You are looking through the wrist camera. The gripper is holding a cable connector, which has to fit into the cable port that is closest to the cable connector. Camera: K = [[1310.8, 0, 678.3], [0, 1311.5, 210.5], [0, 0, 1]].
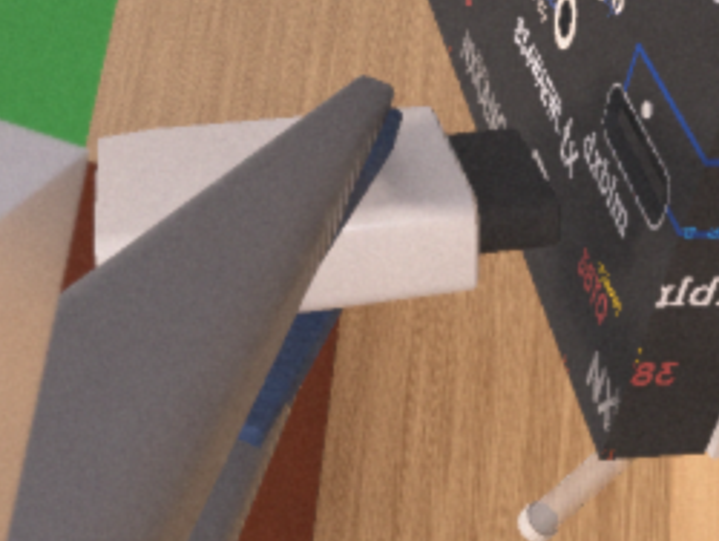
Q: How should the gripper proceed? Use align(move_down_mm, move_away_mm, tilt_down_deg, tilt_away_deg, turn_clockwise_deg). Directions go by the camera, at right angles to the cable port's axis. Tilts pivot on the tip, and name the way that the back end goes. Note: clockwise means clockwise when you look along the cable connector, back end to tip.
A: align(-4.3, -2.5, -8, -5, 10)
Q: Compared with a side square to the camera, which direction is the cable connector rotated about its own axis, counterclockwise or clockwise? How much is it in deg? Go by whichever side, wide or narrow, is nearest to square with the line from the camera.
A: 28.1° clockwise
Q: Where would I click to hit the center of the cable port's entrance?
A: [634, 153]
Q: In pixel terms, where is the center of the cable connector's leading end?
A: [535, 183]
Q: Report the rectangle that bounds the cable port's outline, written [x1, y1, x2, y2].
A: [604, 87, 668, 225]
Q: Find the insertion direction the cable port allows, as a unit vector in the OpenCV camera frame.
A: [0.90, 0.02, 0.43]
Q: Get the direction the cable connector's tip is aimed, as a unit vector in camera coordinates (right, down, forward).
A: [0.94, -0.11, 0.33]
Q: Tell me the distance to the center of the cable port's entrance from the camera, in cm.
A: 16.7 cm
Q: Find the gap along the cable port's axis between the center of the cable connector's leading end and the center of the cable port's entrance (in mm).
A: 12.2
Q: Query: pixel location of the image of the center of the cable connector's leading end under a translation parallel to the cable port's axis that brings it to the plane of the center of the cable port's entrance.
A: [625, 186]
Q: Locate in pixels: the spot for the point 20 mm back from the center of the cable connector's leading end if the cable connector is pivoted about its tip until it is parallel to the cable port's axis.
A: [375, 178]
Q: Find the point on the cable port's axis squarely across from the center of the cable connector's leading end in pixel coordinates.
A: [543, 149]
